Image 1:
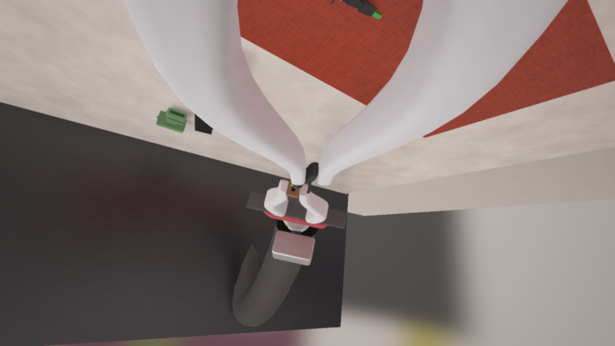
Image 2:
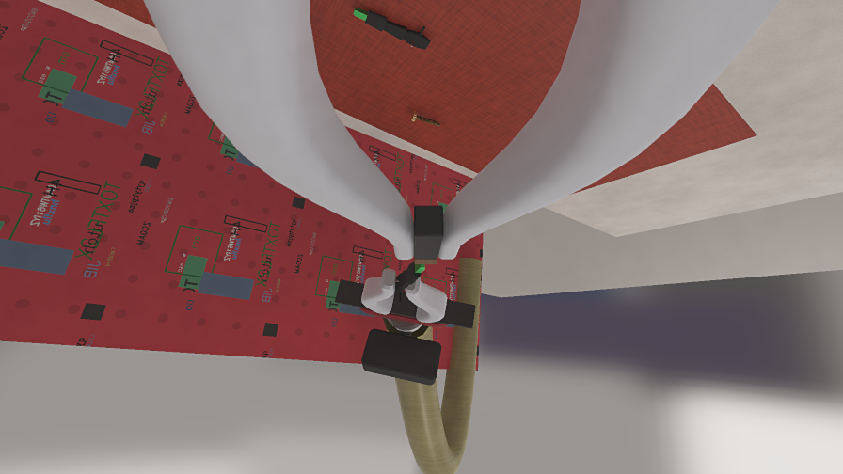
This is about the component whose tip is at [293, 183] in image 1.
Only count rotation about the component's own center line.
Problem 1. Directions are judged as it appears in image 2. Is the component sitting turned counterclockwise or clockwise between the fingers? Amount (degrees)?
9° counterclockwise

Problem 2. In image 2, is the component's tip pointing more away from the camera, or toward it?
toward
